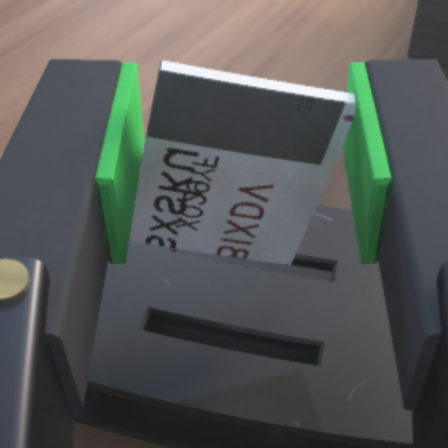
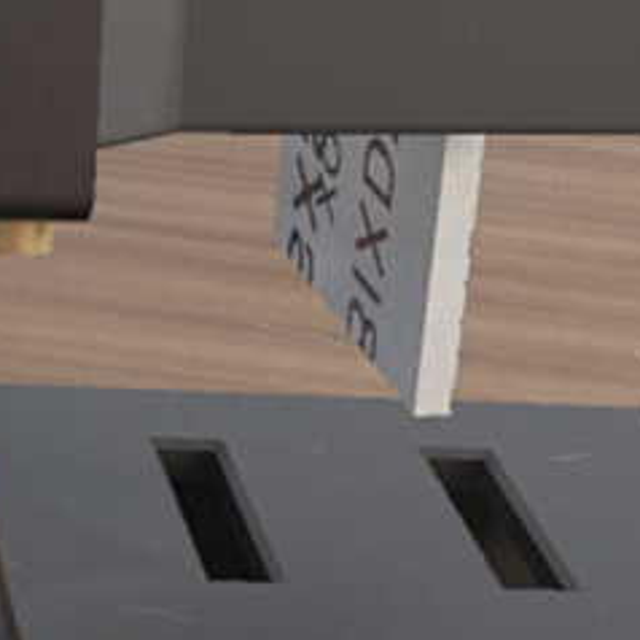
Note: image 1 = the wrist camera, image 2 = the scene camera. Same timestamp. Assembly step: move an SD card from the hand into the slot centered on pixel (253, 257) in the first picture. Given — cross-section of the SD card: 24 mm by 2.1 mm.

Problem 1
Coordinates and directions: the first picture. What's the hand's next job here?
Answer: Swing the SD card's top 9° to the left, pivoting on its leading end. Turn it 12° clockwise, as seen from its top. Shift the SD card 6.7 mm to the right and 6.8 mm away from the viewer. Then push it straight in.
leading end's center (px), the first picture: (209, 249)
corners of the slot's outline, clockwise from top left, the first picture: (178, 233), (334, 262), (331, 279), (172, 249)
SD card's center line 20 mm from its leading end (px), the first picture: (239, 154)
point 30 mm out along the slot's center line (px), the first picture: (268, 113)
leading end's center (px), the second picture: (357, 325)
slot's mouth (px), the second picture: (495, 515)
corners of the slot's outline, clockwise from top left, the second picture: (425, 448), (484, 450), (571, 588), (507, 586)
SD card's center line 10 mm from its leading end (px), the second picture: (375, 160)
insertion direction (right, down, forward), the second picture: [-0.09, 0.91, 0.41]
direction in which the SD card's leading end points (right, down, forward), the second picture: [-0.13, 0.83, 0.55]
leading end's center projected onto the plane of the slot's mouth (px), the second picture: (345, 481)
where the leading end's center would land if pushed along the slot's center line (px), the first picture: (207, 287)
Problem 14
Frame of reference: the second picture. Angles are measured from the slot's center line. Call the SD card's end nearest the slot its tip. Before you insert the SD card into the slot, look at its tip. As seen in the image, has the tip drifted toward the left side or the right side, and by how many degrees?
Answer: The left side, 2 degrees
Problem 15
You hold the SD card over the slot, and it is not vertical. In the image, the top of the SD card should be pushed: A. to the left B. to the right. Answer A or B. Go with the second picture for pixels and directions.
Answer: A
